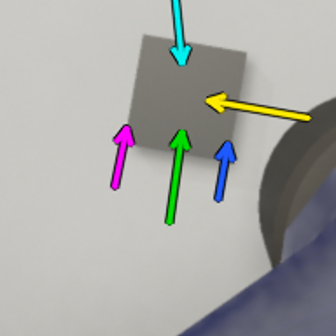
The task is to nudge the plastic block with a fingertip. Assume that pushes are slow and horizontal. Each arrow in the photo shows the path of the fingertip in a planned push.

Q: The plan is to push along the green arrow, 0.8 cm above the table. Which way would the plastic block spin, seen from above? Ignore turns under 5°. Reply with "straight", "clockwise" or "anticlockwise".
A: straight
